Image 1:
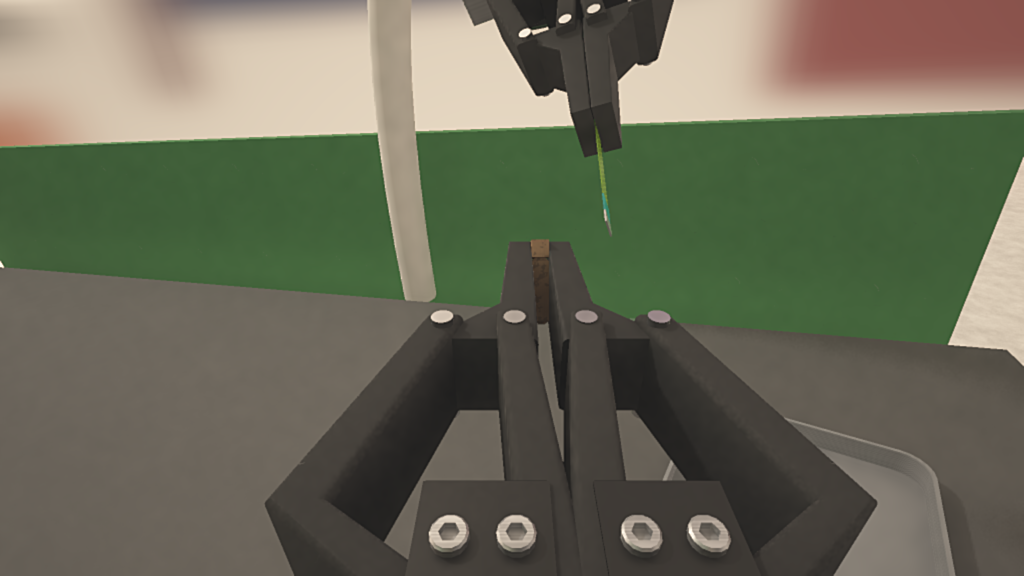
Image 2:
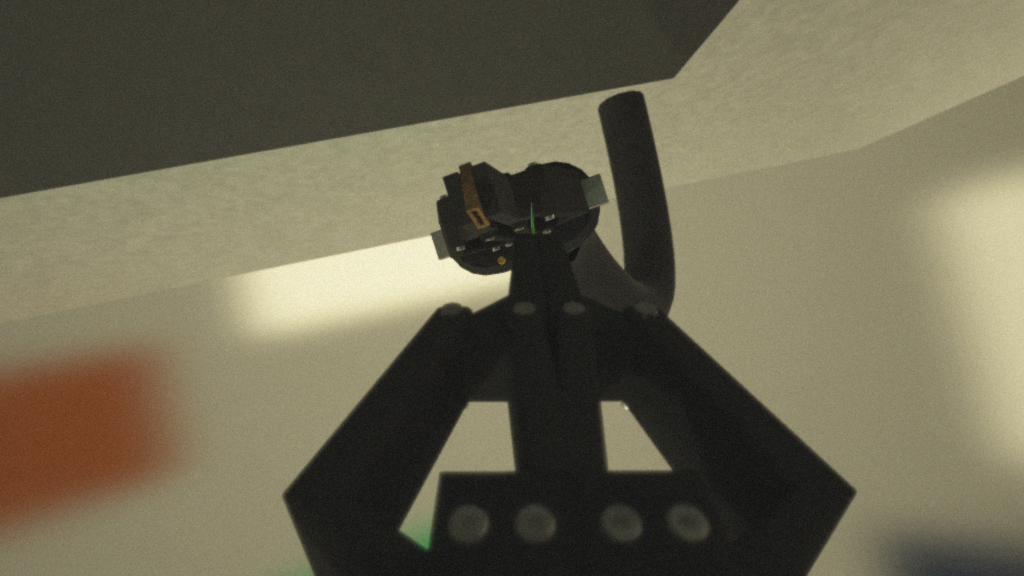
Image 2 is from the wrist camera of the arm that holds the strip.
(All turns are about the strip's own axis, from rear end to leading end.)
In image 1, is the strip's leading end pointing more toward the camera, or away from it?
Toward
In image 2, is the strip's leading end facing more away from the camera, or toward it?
Away
